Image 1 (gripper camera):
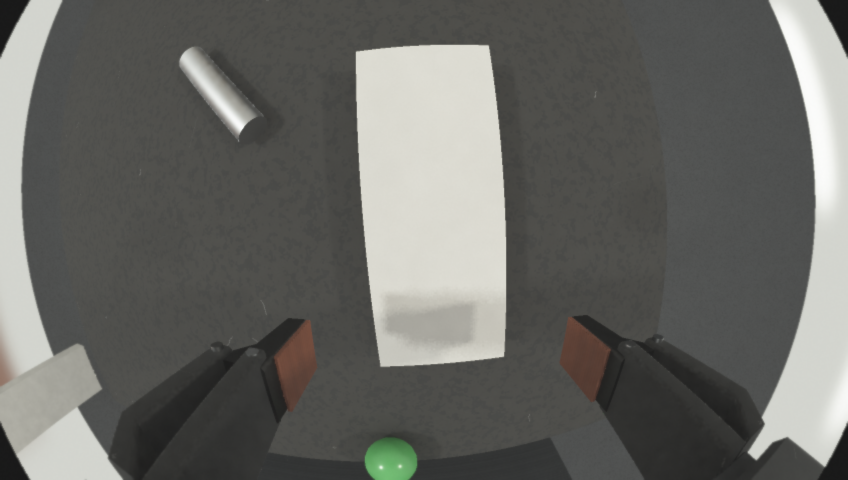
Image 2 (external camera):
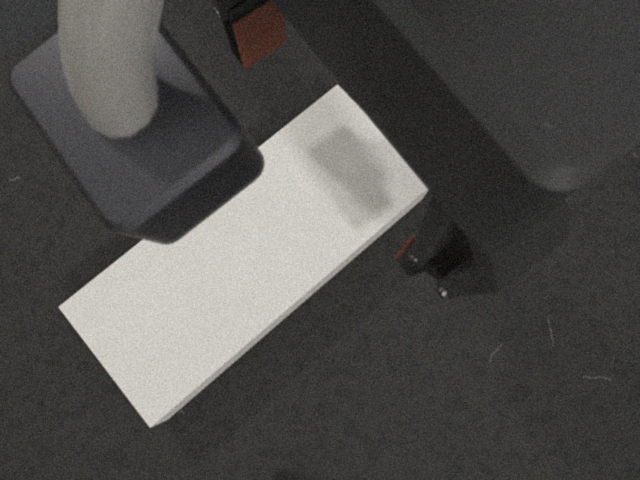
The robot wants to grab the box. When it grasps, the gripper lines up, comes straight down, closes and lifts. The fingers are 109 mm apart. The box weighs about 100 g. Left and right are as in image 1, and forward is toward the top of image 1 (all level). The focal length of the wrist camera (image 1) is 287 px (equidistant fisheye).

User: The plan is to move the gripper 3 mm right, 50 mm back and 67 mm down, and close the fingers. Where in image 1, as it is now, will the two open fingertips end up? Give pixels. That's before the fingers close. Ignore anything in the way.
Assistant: (359, 361) and (514, 359)

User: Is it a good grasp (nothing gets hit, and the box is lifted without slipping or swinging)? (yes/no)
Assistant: no
